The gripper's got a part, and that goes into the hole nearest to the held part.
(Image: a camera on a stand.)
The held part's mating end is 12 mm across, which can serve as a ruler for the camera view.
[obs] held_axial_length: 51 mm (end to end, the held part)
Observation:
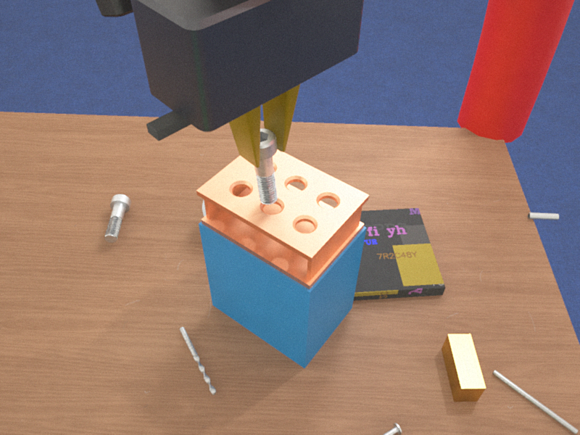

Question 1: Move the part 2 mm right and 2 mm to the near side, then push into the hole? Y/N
No. Swing the part's rear end 5° right, pivoting on its lower end. Then make that move, and slide it straight in.
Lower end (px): (268, 198)
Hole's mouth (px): (272, 205)
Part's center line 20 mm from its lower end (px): (265, 176)
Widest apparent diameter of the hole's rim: 19 px
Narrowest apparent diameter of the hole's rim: 14 px
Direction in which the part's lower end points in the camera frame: [0.07, 0.68, 0.73]
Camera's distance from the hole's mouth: 34.6 cm
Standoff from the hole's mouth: 4 mm
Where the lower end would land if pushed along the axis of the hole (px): (268, 203)
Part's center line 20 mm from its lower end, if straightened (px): (268, 176)
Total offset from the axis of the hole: 3 mm
